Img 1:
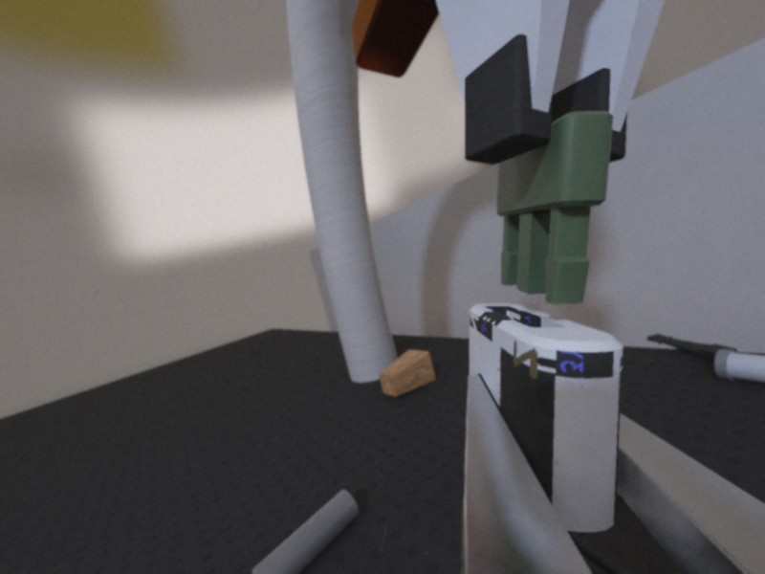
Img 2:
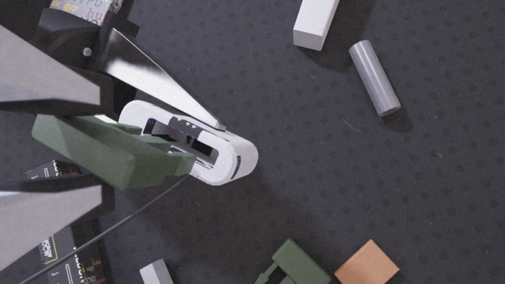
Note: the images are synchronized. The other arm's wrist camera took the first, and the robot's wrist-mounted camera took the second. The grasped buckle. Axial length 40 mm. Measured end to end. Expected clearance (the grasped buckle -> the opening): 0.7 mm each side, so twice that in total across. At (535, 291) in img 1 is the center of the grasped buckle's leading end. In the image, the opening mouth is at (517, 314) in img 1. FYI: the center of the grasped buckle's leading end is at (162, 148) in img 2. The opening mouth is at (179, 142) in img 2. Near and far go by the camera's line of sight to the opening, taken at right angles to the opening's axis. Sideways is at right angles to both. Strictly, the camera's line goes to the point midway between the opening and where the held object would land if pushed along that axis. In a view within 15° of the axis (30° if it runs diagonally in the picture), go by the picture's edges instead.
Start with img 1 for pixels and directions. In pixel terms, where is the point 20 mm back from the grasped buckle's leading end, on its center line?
(539, 218)
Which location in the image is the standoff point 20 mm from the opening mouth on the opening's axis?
(518, 244)
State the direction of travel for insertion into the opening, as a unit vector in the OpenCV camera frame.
[0.02, 1.00, 0.08]
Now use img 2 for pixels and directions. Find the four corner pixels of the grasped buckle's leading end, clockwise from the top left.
(136, 125), (197, 156), (190, 173), (130, 142)
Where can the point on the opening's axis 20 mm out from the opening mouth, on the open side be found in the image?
(152, 143)
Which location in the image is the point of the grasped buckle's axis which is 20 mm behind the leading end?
(127, 147)
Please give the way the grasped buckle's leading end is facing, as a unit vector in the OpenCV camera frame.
[0.32, 0.04, 0.95]
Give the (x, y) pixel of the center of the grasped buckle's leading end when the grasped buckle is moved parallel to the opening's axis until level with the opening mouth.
(171, 148)
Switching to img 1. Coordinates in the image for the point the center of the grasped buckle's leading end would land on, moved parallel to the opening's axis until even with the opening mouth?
(534, 315)
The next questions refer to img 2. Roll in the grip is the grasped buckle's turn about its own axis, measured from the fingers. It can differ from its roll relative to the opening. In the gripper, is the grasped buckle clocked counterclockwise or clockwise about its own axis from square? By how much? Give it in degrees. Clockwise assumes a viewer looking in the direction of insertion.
24° clockwise
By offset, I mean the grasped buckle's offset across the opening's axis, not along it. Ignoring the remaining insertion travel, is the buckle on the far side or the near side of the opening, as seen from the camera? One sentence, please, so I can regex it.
It is on the far side.
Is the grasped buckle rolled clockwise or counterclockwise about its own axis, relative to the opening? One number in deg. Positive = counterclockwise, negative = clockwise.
1
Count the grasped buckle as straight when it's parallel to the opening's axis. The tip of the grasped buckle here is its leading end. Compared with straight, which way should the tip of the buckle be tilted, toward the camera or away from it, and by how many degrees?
Away from the camera, 4°
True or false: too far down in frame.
True
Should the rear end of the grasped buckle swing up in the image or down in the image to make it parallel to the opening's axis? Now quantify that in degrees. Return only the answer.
2° down
